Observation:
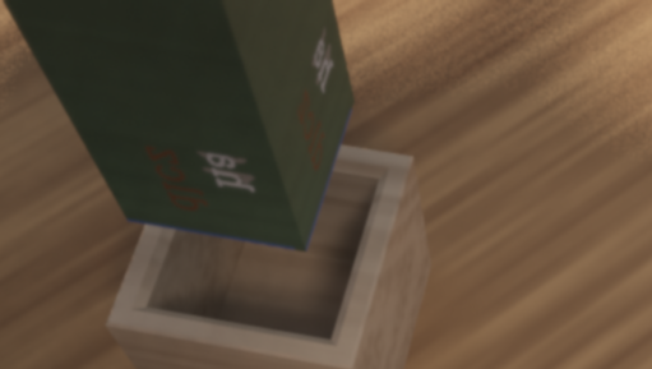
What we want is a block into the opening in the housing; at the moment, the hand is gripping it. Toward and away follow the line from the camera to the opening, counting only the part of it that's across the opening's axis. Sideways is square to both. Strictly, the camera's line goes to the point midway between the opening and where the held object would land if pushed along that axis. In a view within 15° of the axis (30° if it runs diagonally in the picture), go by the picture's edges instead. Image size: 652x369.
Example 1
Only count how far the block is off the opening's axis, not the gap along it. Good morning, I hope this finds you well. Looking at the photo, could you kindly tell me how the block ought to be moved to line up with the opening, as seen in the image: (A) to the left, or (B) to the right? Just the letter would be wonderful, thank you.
A
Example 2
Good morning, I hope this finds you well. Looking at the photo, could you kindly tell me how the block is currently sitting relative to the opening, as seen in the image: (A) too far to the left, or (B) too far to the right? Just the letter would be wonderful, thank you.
B
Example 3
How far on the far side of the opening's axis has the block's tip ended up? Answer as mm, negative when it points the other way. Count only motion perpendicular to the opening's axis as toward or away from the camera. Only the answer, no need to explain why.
0.4
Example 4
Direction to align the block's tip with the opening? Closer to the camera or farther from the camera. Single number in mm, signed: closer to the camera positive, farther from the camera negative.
0.4
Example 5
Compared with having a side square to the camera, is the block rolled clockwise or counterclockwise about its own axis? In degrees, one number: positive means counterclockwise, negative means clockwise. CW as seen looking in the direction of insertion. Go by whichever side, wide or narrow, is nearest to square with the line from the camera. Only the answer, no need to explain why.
-34
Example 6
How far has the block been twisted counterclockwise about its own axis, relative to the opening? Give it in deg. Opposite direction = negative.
0
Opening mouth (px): (264, 236)
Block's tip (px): (244, 161)
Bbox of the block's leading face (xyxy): [128, 76, 355, 253]
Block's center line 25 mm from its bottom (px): (192, 21)
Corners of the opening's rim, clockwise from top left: (203, 145), (378, 173), (329, 335), (143, 302)
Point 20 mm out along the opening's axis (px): (229, 148)
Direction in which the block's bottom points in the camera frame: [0.01, 0.46, 0.89]
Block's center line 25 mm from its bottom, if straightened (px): (191, 21)
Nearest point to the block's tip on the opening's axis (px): (236, 167)
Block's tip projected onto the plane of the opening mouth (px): (271, 230)
